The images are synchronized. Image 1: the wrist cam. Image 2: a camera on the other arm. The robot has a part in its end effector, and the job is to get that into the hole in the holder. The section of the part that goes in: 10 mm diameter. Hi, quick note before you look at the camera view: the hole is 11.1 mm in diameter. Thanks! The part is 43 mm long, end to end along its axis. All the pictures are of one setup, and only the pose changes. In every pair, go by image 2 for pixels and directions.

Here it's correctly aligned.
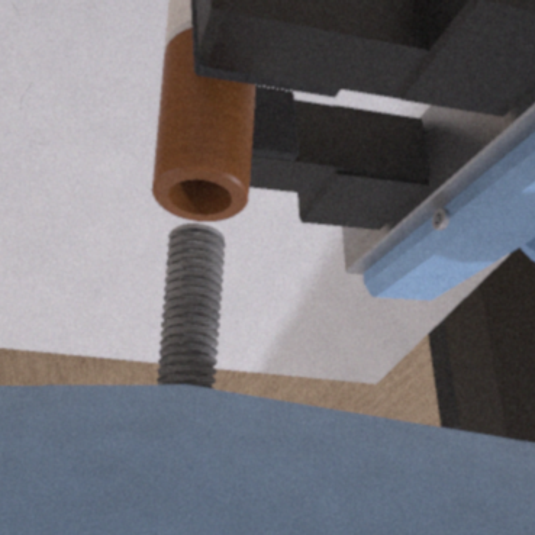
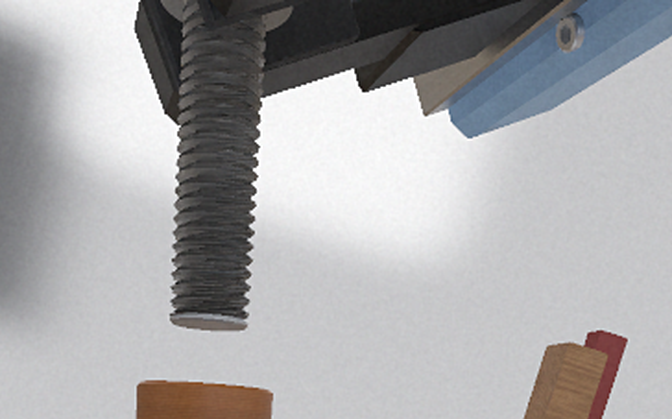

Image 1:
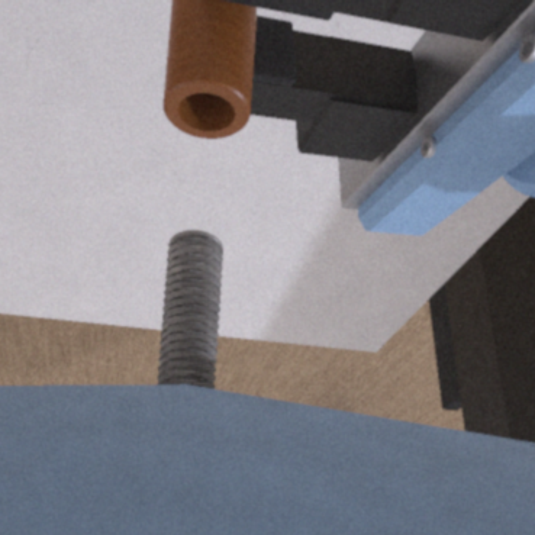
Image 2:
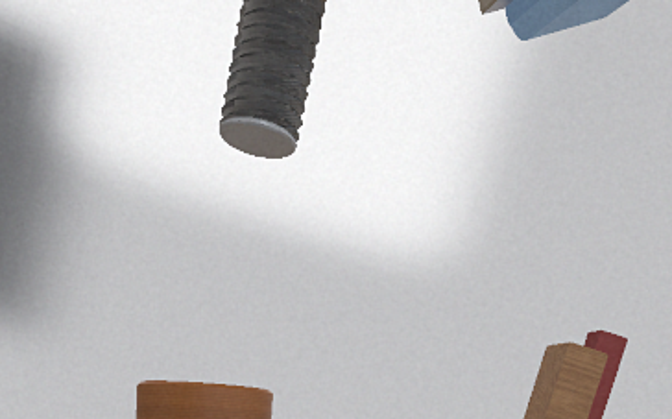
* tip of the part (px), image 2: (257, 142)
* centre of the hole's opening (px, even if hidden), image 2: (205, 386)
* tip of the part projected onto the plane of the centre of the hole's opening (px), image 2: (242, 389)

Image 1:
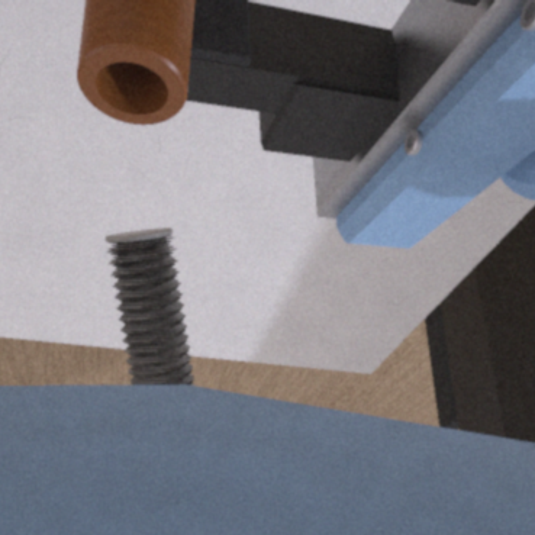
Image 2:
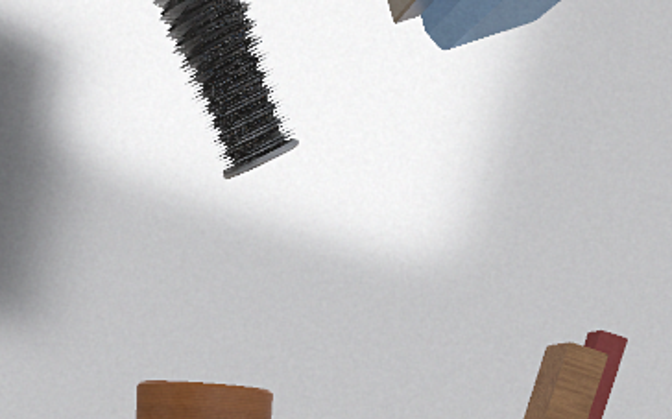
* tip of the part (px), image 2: (261, 162)
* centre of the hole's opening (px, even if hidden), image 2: (205, 386)
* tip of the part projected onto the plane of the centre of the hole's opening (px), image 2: (248, 388)

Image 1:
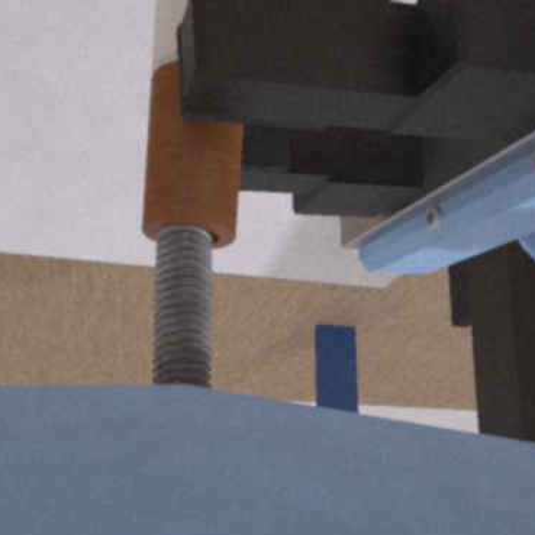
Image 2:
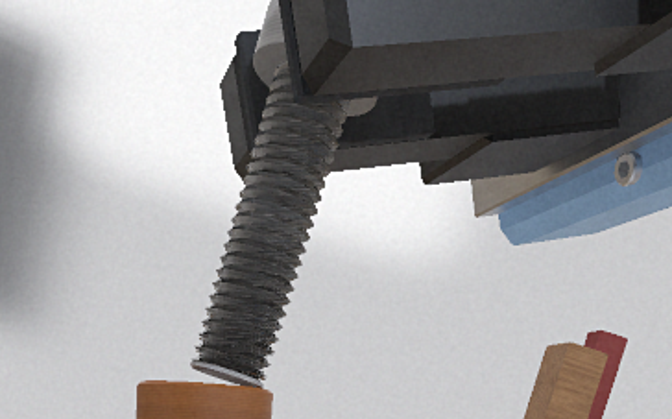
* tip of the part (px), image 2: (226, 378)
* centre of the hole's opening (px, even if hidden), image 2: (205, 386)
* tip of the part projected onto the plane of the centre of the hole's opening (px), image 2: (225, 388)
